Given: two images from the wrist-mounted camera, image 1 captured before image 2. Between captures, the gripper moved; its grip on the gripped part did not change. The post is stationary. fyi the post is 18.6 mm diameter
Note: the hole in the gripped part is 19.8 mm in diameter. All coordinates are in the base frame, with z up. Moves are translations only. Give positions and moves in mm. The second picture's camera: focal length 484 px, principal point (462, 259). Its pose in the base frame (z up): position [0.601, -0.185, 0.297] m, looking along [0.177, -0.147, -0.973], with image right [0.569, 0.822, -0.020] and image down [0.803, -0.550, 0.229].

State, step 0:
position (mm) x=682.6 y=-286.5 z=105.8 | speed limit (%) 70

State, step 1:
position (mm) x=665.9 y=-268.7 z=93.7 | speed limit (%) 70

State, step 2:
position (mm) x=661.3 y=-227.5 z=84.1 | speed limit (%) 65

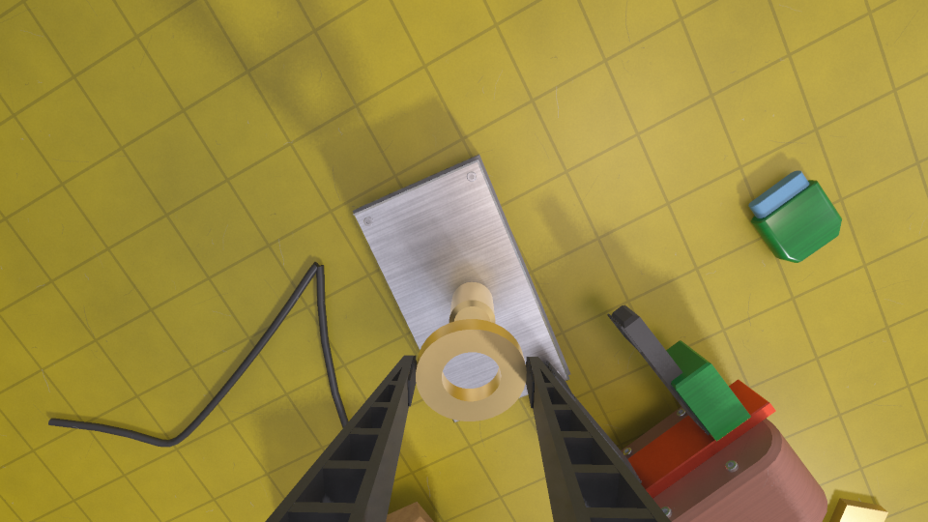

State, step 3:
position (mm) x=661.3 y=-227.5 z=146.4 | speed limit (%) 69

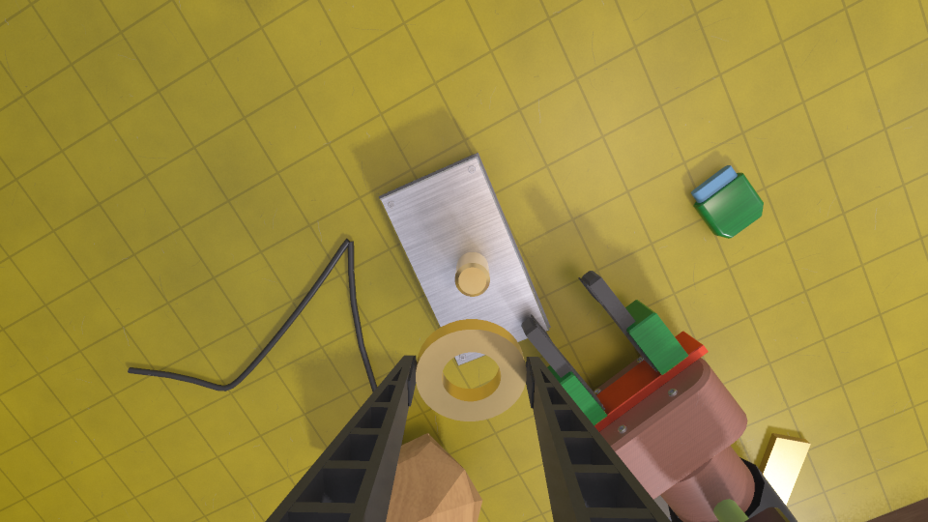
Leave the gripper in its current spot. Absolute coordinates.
x=661.3 y=-227.5 z=146.4
